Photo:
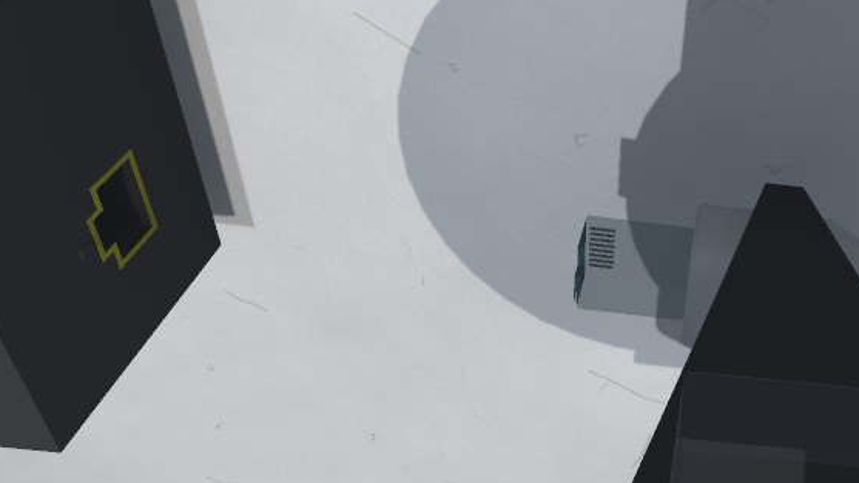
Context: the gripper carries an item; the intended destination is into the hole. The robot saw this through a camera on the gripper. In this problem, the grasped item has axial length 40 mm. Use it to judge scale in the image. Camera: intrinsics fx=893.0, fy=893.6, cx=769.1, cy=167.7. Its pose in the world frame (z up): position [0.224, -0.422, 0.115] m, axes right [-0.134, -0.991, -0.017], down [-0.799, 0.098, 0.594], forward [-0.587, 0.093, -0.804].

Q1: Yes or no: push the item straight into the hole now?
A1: Yes. It's lined up and straight, so slide it straight in.
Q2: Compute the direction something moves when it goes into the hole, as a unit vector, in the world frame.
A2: [0.28, 0.96, 0.00]
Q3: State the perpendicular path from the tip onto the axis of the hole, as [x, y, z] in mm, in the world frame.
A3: [0.0, 0.0, 0.2]
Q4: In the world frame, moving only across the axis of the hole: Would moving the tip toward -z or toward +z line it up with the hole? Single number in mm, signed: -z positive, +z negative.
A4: 0
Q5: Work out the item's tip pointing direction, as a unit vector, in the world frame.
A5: [0.27, 0.96, 0.00]
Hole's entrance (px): (125, 209)
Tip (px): (581, 262)
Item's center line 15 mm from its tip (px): (688, 274)
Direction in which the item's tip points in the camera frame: [-0.99, -0.12, -0.07]
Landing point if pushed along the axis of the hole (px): (126, 208)
